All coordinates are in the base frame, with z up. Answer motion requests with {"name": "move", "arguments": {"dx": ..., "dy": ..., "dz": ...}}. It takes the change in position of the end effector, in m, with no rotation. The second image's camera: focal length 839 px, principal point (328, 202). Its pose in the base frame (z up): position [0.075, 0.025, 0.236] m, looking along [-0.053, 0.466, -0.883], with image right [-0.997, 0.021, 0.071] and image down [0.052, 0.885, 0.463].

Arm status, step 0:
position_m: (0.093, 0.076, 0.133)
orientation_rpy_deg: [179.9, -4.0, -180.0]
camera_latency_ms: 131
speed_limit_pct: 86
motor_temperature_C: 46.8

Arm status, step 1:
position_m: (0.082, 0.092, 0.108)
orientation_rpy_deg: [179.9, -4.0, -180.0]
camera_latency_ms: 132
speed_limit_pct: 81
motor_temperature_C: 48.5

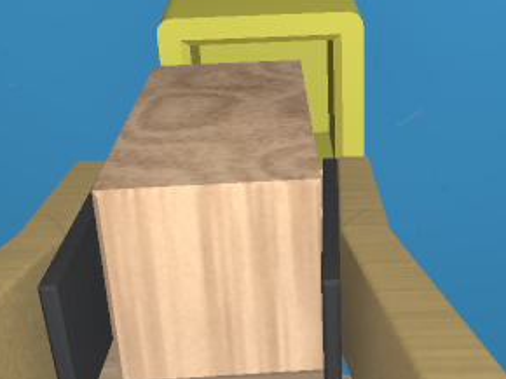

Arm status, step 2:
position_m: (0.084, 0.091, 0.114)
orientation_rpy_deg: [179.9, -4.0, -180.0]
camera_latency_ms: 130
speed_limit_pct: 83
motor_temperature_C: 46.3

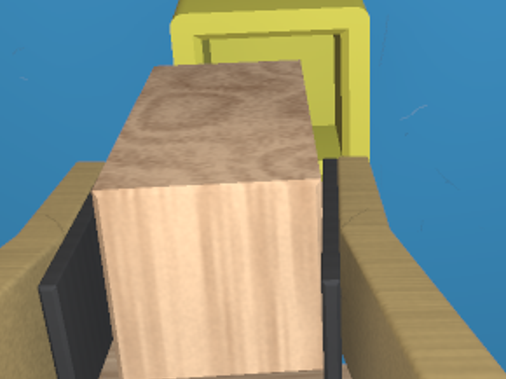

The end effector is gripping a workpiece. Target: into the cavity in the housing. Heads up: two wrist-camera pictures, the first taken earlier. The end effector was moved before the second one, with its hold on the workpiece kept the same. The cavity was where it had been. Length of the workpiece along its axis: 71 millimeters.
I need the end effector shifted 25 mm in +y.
{"name": "move", "arguments": {"dx": 0.000, "dy": 0.025, "dz": 0.000}}
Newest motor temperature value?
46.3 C
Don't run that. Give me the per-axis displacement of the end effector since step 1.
(0.002, -0.001, 0.006)
